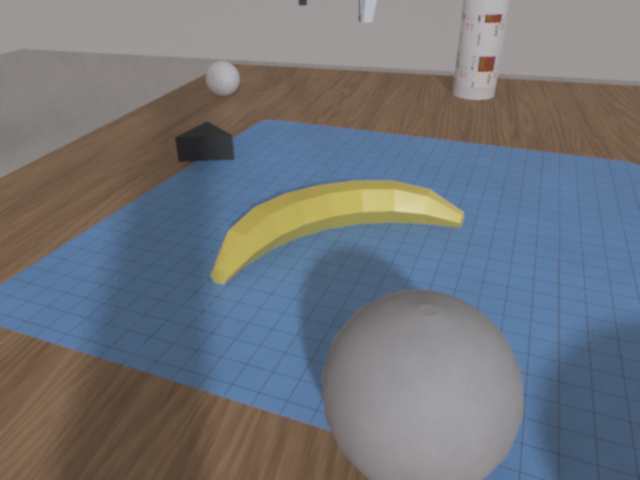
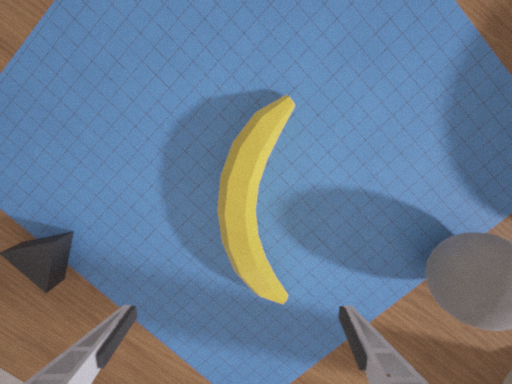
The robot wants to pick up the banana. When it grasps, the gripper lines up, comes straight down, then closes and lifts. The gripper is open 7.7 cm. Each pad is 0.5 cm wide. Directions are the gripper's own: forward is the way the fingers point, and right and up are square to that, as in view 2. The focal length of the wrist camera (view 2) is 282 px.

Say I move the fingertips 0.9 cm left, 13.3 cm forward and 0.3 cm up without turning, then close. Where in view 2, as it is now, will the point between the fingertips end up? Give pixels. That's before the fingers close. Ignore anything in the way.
[239, 207]

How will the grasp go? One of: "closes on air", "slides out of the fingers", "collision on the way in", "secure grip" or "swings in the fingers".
secure grip

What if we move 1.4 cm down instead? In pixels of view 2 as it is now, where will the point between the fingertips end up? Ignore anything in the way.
[237, 342]

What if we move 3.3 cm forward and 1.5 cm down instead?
[242, 295]

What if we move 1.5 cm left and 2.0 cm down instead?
[199, 355]

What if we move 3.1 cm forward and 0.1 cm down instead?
[241, 273]
